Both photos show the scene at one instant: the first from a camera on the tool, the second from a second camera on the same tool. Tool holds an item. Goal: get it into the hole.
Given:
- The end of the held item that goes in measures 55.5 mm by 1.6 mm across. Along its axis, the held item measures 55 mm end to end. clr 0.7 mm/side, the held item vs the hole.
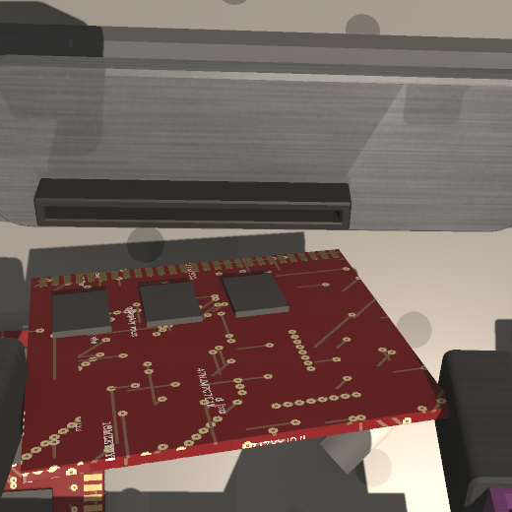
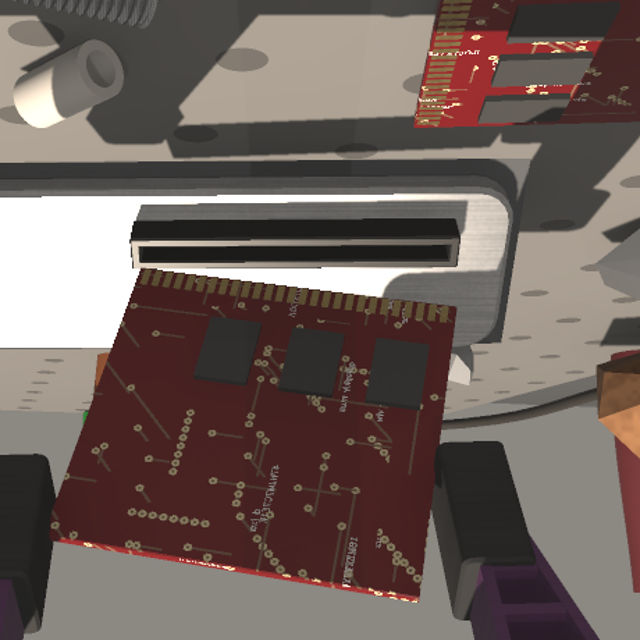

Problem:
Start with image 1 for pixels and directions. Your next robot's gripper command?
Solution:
Tilt the item's tail end 10 degrees left and 16 degrees farther from the camera, pivoting on its leading end. Move the item 1.3 mm closer to the camera. Then push it straight in.
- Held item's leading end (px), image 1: (191, 266)
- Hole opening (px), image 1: (195, 215)
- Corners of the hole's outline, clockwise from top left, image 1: (43, 207), (341, 211), (340, 223), (45, 219)
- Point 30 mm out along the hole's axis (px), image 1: (185, 322)
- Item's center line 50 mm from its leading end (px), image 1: (244, 420)
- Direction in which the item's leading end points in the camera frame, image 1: [-0.27, -0.35, 0.89]
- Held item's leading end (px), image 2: (295, 289)
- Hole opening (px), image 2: (294, 253)
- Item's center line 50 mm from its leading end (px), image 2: (233, 538)
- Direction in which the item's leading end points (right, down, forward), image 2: [0.21, -0.80, 0.57]
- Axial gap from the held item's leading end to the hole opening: 14.0 mm
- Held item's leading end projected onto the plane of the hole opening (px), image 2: (294, 247)
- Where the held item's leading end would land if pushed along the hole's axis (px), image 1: (195, 220)

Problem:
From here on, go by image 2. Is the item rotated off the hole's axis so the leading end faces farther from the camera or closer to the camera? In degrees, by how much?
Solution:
Closer, 15 degrees

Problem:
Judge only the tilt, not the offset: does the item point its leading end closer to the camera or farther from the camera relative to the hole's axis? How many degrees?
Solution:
Closer, 15 degrees
